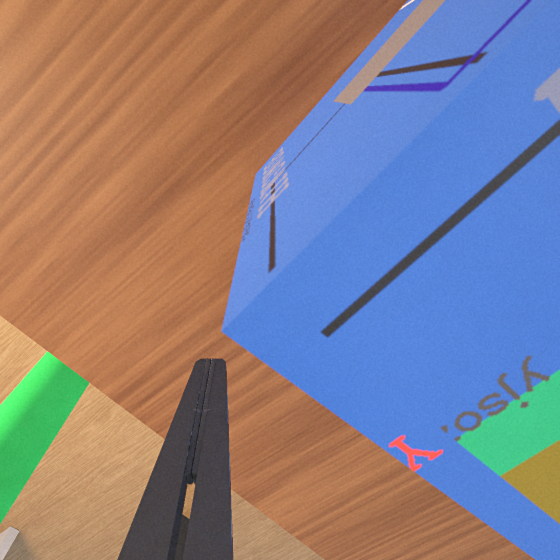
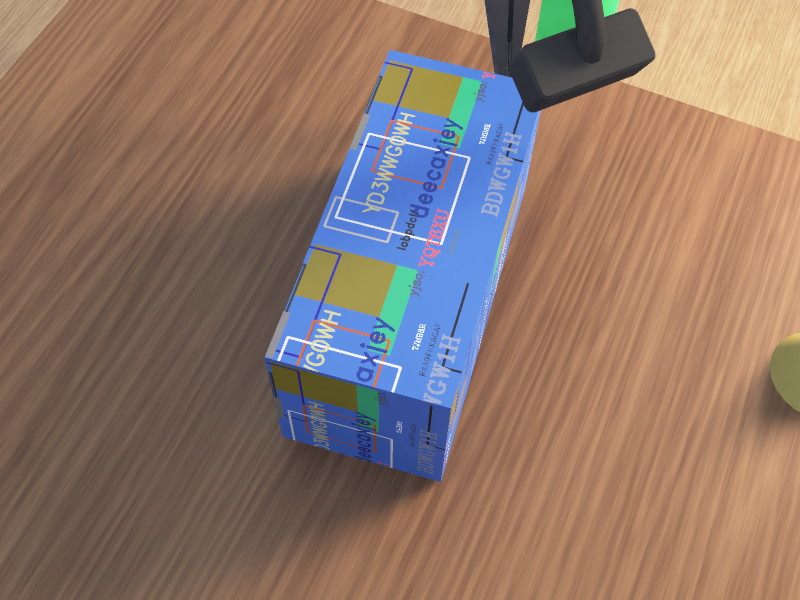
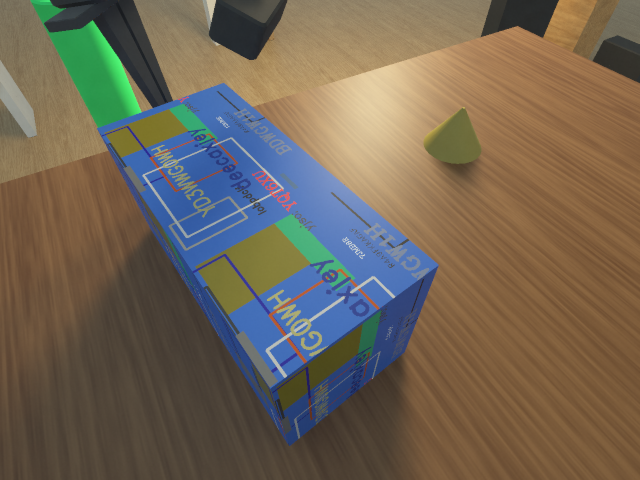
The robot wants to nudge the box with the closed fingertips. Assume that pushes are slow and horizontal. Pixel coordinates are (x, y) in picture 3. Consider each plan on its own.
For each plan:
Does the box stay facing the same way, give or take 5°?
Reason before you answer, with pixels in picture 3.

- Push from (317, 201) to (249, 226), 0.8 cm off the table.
Center of mass: (252, 241)
Looking along the push, its line passes 5.0 cm right of the center of mass.
Pushing on the right turns it counterclockwise.
Answer: No.

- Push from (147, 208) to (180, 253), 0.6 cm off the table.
Center of mass: (252, 241)
Looking along the push, its line passes 3.6 cm right of the center of mass.
Pushing on the right turns it counterclockwise.
Answer: No.
